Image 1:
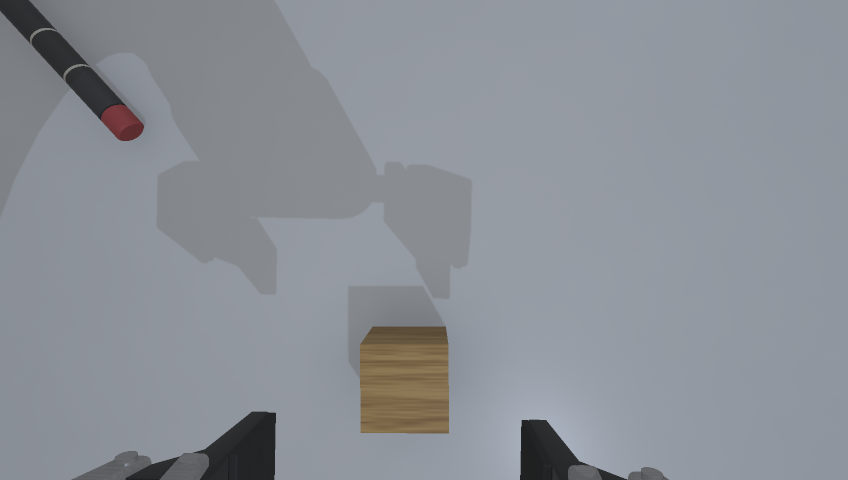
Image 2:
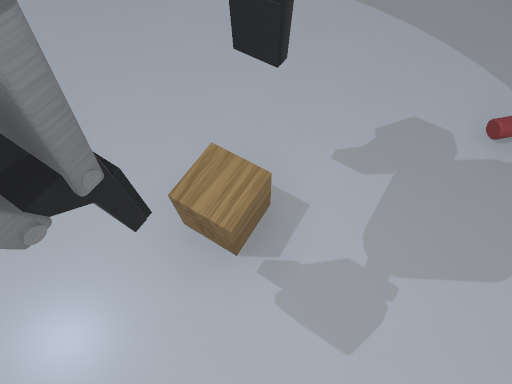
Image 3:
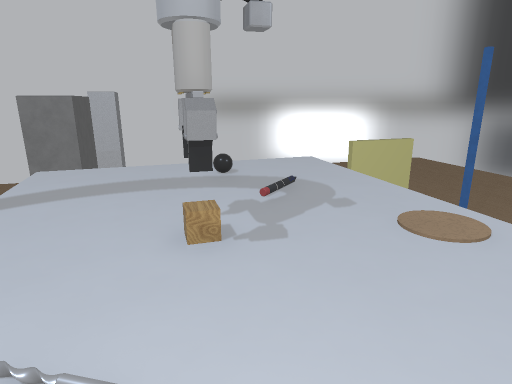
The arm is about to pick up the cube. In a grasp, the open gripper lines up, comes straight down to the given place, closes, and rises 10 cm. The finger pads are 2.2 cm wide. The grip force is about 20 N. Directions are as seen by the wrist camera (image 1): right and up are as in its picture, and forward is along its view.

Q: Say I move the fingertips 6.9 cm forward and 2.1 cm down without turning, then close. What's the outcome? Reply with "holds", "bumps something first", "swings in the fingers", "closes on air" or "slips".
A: holds
